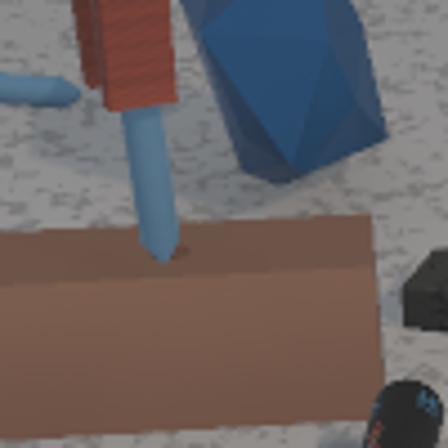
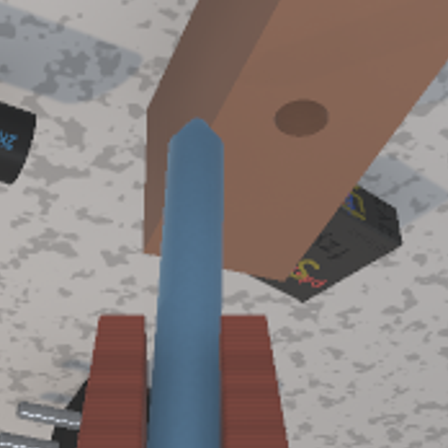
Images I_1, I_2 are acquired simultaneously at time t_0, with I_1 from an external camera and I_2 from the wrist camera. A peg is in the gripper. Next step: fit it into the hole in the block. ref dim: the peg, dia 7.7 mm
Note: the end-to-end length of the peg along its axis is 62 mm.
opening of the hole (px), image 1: (169, 252)
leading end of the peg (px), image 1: (163, 259)
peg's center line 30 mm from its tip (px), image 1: (142, 119)
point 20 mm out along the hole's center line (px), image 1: (158, 159)
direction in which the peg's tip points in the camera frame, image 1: [0.00, 0.81, 0.58]
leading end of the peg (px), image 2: (197, 123)
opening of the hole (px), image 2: (301, 118)
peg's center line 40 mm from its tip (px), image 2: (186, 382)
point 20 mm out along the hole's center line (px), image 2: (314, 229)
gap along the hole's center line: 5.8 mm
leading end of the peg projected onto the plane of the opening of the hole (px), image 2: (196, 93)
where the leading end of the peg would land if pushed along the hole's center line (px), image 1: (166, 286)
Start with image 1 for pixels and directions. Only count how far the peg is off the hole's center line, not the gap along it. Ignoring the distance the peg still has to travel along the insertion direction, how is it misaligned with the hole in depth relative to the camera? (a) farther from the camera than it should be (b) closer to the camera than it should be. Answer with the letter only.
b
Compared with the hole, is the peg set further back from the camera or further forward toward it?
Further forward
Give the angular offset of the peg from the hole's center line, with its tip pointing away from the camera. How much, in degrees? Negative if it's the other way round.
2.9
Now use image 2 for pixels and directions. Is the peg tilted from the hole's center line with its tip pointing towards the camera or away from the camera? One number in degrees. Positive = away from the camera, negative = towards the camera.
2.4
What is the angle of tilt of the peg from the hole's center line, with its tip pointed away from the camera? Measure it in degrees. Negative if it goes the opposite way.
2.4
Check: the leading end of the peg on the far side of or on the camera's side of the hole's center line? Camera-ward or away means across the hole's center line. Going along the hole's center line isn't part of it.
camera's side
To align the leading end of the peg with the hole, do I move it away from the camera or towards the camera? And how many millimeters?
away, 6.8 mm
